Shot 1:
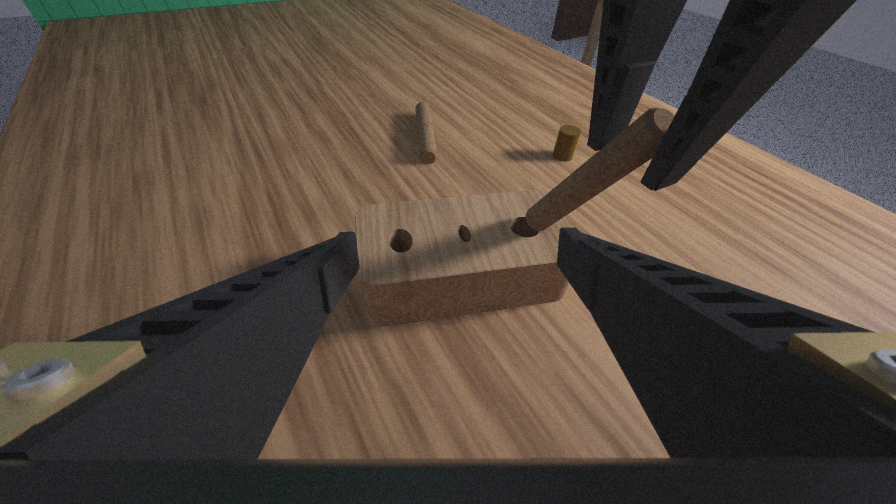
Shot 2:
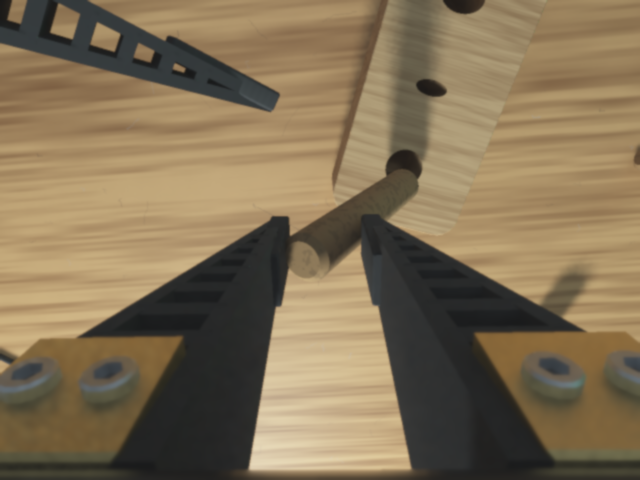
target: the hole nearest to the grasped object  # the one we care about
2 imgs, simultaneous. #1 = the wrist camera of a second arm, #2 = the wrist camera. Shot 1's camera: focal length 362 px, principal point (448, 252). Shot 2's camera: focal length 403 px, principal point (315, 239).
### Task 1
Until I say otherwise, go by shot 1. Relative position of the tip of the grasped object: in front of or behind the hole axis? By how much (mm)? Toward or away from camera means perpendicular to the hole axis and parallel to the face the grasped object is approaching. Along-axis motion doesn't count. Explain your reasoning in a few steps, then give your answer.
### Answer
Shot 1: tip at (535, 220), hole at (524, 226)
Shot 2: tip at (403, 184), hole at (403, 168)
Let g be the gap along the axis, d the offset away from shot 1's camera, and s the offset to the right in shot 1
s ≈ 5.0 mm
In shot 1 it looks 5.4 mm out along the axis: 0.75 g + 0.66 d - 0.01 s = 5.4
In shot 2 it looks 5.3 mm out along the axis: 0.26 g + 0.96 d - 0.05 s = 5.3
Solving: g = 2.9 mm, d = 5.0 mm
Answer: Behind, 5.0 mm

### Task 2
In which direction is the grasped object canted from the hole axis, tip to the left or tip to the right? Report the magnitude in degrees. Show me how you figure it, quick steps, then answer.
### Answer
Tip at (535, 220)
50 mm back along its center line: (590, 179)
If it were straight, that would be at (558, 143)
The difference has a component of 39.6 px to the right
At about 2.18 px/mm, that's 39.6 / 2.18 = 18.2 mm
Its back end leans asin(18.2 / 50) = 21° that way, so its tip points to the left
Answer: Left, 21 deg

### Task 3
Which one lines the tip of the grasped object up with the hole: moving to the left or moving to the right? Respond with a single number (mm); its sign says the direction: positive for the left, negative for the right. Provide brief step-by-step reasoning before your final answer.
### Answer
Tip at (535, 220), hole at (524, 226)
Gap along the axis ≈ 2.8 mm
Pushed straight in, it lands at (534, 223)
Its miss has a component of 8.7 px to the right
Scale that way ≈ 1.73 px/mm
Offset = 8.7 / 1.73 = 5.0 mm
Answer: 5.0

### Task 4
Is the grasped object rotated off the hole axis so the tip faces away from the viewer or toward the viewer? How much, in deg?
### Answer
Away, 19 deg
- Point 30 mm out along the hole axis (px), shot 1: (536, 185)
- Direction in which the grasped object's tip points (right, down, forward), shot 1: [-0.28, 0.29, 0.91]
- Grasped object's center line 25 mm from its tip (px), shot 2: (385, 198)
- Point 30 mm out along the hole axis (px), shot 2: (418, 182)
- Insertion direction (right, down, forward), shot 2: [0.02, -0.35, 0.94]
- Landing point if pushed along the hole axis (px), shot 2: (402, 183)
